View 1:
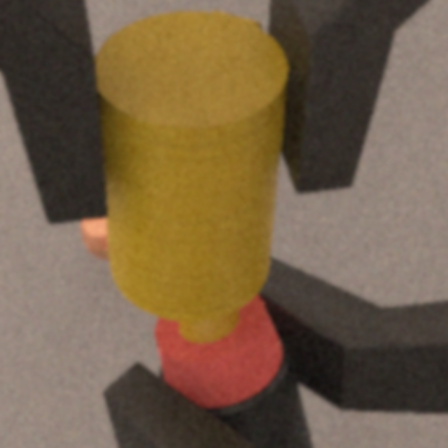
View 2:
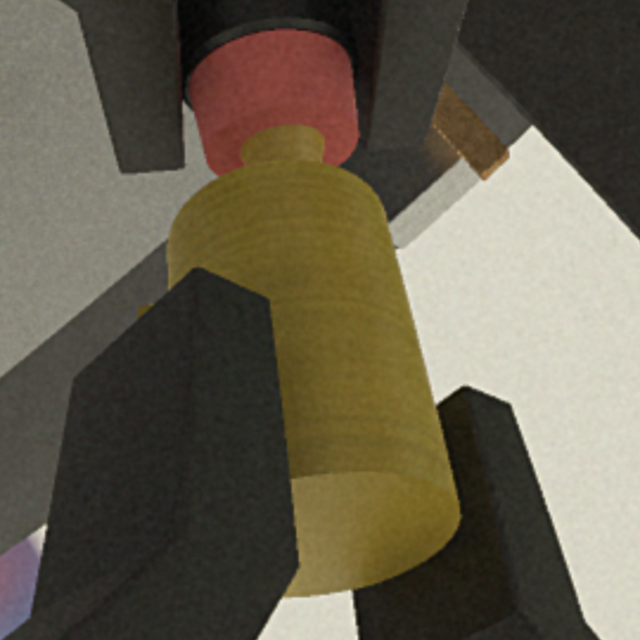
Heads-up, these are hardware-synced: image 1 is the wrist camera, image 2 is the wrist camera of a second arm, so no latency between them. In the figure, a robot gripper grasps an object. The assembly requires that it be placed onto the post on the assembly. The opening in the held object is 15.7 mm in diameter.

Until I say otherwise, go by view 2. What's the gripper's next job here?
Swing the object's tail end 18.2° to the far side, pivoting on its leading end. Move the object 1.7 mm right and 1.7 mm to the near side. Then slide it straight on.
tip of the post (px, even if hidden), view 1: (199, 291)
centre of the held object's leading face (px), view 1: (189, 259)
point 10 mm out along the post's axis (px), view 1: (177, 225)
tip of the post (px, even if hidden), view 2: (291, 195)
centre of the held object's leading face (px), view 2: (277, 240)
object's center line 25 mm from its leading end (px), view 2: (313, 499)
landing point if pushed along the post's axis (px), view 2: (272, 208)
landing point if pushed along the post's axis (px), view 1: (196, 279)
